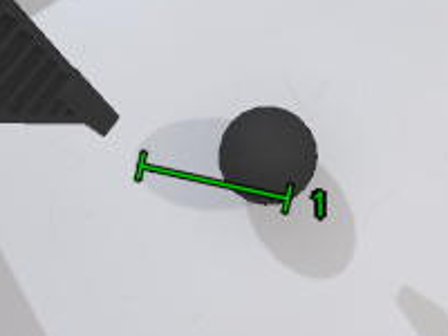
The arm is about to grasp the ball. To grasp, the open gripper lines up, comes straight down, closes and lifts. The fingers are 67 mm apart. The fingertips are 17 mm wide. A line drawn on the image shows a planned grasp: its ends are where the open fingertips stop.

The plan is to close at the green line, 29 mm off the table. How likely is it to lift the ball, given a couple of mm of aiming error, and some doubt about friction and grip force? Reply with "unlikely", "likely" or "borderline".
unlikely
